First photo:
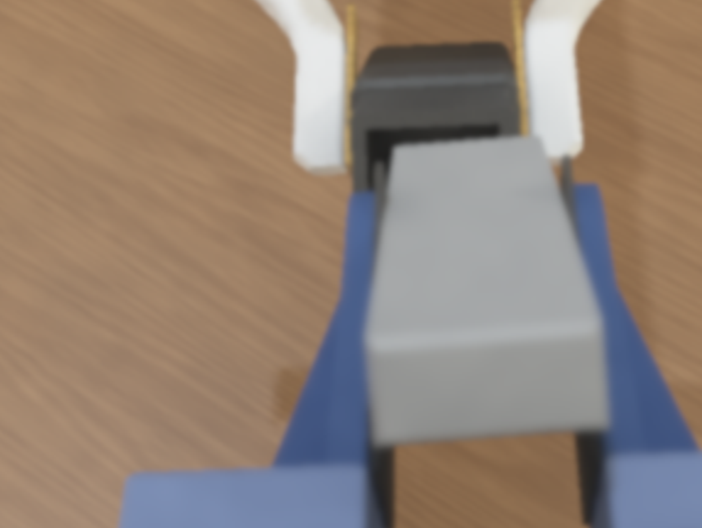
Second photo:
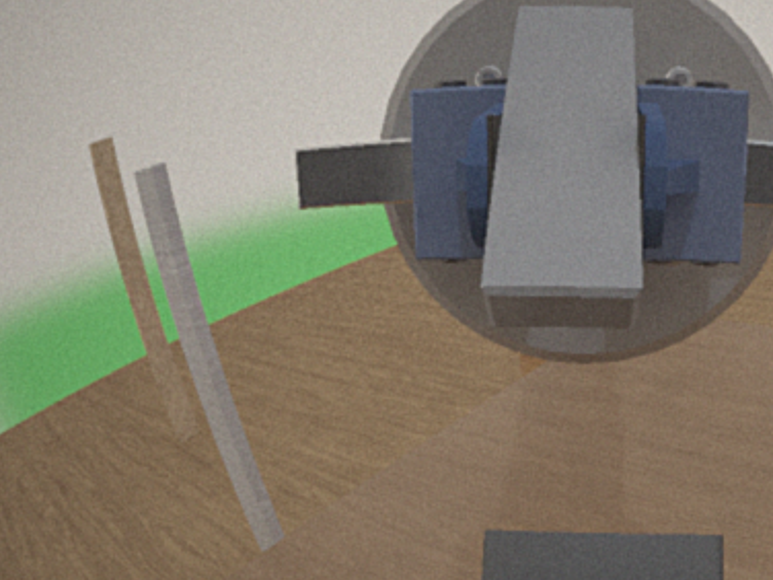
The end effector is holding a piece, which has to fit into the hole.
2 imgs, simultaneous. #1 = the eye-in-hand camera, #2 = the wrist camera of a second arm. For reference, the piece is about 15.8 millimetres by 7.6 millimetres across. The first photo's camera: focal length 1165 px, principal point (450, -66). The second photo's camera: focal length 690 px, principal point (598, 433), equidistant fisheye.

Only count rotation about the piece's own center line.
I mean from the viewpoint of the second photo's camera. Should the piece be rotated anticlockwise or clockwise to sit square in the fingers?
anticlockwise
